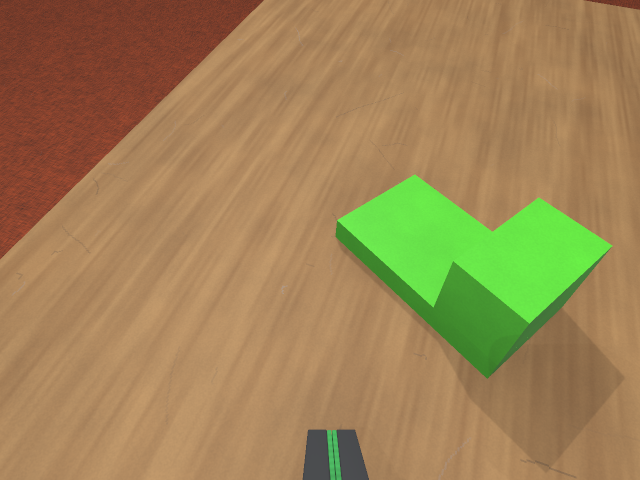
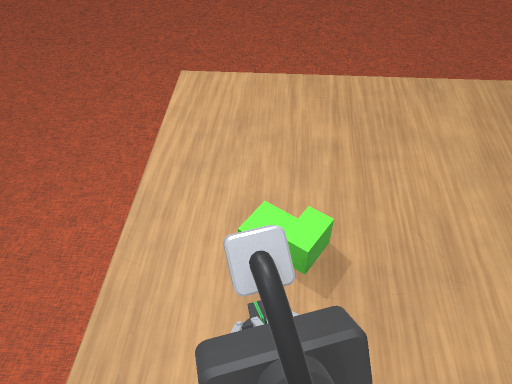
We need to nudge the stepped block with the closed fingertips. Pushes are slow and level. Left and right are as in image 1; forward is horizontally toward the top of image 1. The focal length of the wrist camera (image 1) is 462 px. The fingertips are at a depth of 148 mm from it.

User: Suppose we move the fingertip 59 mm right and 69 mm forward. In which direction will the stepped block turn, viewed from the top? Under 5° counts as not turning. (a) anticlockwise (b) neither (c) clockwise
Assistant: b
